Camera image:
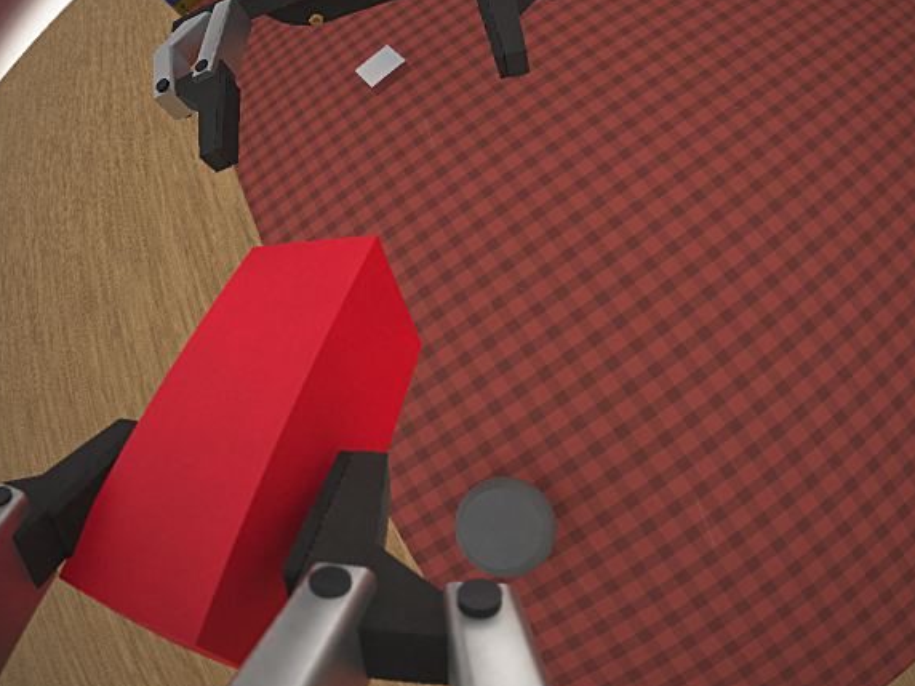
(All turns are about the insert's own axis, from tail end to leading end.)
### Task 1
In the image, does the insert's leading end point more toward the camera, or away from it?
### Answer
Away
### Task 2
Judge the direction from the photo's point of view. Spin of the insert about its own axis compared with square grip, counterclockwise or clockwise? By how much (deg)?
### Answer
Counterclockwise, 13°
